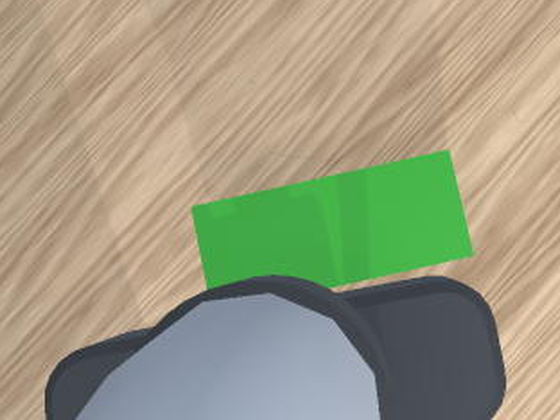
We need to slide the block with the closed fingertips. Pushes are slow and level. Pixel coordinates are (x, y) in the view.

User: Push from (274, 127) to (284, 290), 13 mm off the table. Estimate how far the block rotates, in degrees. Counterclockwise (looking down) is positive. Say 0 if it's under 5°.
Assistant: 32
